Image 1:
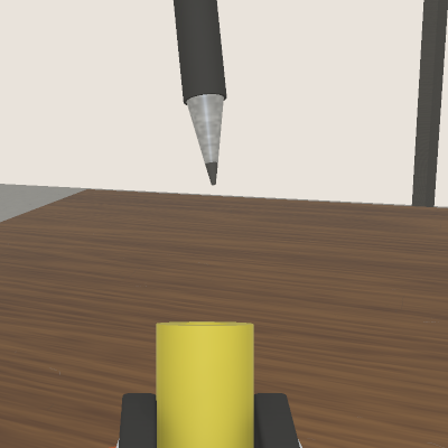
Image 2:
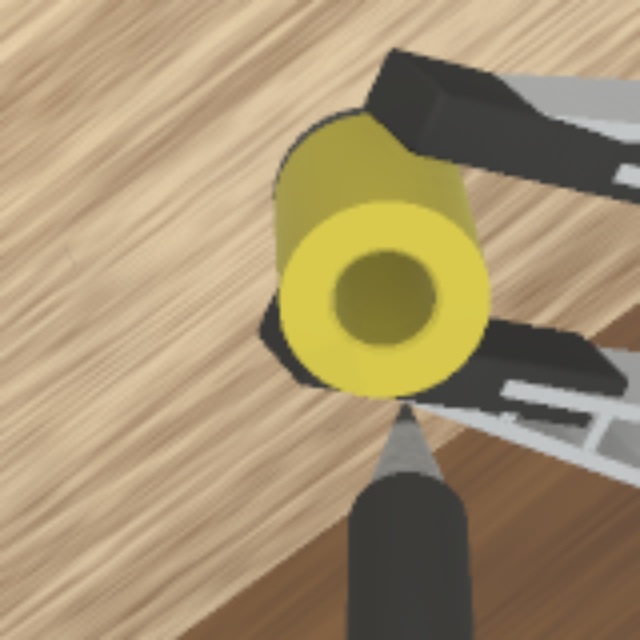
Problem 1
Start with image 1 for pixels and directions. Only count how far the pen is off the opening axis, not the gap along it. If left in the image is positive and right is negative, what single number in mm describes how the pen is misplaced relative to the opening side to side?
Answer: -1.8 mm
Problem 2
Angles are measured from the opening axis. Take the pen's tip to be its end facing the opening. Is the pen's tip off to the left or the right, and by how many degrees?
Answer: The right, 6°
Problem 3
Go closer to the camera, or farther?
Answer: Closer.
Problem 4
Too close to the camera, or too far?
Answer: Too far.
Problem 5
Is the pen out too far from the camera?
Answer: Yes
